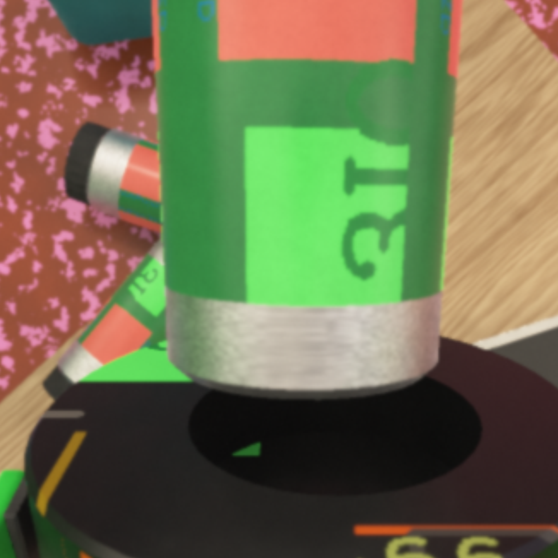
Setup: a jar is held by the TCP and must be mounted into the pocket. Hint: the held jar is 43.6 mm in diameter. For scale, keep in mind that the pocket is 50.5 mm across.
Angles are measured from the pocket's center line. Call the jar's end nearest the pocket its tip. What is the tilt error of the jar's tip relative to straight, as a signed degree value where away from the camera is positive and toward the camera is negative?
-9°
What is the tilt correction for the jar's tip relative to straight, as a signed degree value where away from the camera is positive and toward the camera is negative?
+9°
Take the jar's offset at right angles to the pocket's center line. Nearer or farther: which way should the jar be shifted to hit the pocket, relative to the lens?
Farther
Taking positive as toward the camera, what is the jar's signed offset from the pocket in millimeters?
+2.7 mm
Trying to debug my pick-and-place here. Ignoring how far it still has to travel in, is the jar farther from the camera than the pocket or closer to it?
Closer
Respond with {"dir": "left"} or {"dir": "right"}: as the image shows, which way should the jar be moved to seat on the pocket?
{"dir": "right"}
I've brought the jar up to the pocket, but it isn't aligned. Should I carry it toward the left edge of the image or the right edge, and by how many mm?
The right edge, 5.4 mm
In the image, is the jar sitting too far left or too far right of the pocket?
Left
